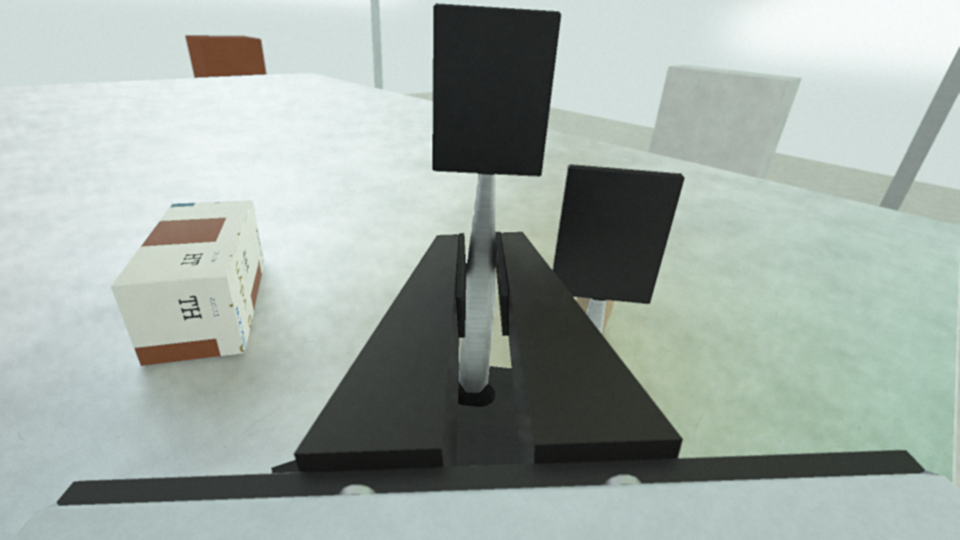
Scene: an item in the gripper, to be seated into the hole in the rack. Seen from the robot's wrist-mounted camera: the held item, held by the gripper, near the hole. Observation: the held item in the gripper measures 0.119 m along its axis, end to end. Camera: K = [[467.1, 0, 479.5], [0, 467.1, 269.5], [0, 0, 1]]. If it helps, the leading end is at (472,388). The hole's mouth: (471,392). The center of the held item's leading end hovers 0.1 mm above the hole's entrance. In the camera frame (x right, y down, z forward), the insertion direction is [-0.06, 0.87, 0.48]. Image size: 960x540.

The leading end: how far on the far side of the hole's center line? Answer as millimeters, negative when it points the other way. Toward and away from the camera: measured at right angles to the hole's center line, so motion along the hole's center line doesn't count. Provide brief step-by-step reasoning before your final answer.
Leading end at (472,388), hole at (471,392)
Gap along the axis ≈ 0.1 mm
Pushed straight in, it lands at (472,389)
Its miss has a component of 3.9 px further from the camera
Scale that way ≈ 2.0 px/mm
Offset = 3.9 / 2.0 = 2.0 mm
Answer: 2.0

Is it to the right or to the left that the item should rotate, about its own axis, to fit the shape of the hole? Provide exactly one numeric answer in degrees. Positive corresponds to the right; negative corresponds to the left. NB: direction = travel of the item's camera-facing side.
-7

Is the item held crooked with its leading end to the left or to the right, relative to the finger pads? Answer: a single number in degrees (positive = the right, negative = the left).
-5

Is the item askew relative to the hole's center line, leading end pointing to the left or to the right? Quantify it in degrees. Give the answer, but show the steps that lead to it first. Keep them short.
Leading end at (472,388)
50 mm back along its center line: (480,265)
If it were straight, that would be at (480,265)
The difference has a component of 0.0 px to the right
At about 3.28 px/mm, that's 0.0 / 3.28 = 0.0 mm
Its rear end leans asin(0.0 / 50) = 0° that way
Answer: 0°
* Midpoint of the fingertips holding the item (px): (480,250)
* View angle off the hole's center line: 46°
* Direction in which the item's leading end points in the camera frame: [-0.06, 0.87, 0.48]
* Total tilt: 0°
